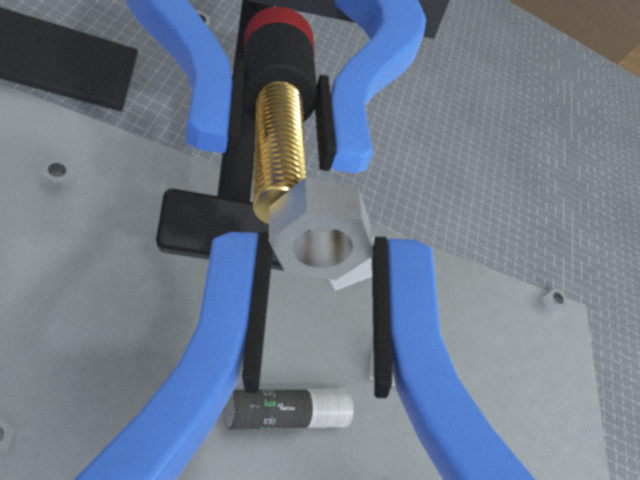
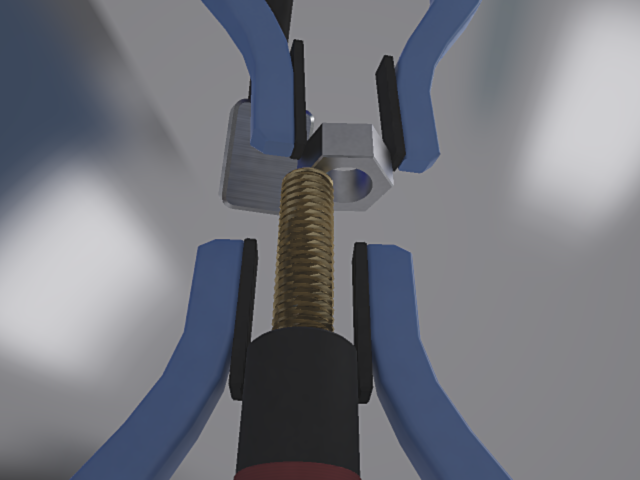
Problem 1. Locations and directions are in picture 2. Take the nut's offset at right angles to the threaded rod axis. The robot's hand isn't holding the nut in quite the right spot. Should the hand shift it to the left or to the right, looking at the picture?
It should shift it to the left.
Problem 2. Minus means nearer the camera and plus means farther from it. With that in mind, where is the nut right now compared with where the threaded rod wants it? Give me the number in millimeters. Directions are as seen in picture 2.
+1.3 mm
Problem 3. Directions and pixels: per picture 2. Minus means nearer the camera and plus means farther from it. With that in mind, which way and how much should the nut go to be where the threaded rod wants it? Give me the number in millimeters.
-1.3 mm
